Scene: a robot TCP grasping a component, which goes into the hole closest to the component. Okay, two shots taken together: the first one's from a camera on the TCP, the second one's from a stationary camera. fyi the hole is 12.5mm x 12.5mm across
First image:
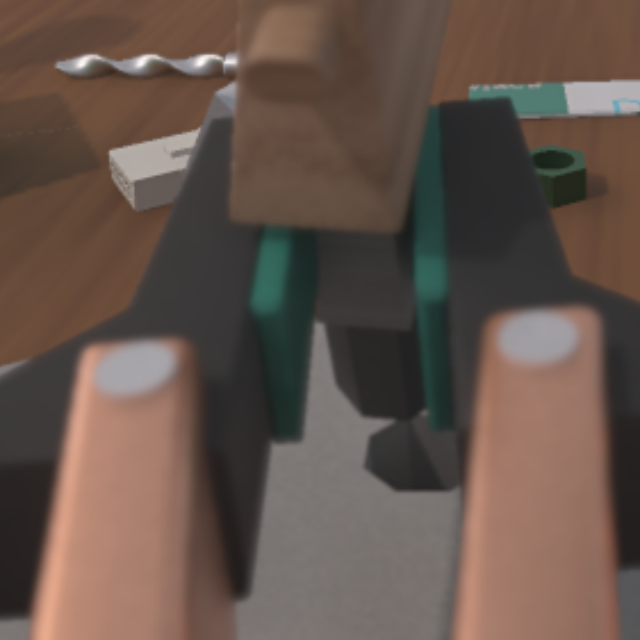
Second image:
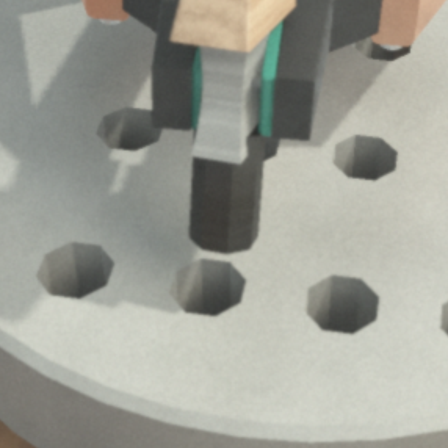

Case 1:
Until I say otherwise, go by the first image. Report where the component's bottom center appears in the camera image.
[395, 373]

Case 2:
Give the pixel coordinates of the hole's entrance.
[427, 451]

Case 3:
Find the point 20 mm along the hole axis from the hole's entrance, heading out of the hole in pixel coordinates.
[418, 278]

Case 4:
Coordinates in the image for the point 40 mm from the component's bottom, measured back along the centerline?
[353, 66]

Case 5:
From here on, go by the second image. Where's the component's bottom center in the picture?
[223, 239]

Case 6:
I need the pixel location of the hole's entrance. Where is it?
[208, 286]

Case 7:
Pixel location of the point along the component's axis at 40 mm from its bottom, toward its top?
[237, 9]

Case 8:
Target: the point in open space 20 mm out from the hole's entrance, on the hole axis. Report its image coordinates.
[205, 206]

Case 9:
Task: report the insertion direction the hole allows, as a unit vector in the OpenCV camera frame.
[-0.06, 0.75, 0.66]

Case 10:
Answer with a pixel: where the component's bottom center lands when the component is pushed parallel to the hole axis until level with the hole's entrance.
[224, 280]

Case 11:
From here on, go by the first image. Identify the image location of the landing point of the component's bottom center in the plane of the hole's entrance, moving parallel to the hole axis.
[401, 463]

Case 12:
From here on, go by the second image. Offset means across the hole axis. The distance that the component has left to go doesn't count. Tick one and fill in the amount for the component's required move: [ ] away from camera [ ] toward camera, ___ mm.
Toward camera, 1.3 mm

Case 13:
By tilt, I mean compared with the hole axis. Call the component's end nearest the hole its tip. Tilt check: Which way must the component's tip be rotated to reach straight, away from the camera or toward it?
The tip must be rotated 21° away from the camera.

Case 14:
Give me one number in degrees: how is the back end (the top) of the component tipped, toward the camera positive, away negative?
-21°

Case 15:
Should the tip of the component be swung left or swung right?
It should be swung right.

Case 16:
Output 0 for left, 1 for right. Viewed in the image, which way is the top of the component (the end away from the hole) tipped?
1
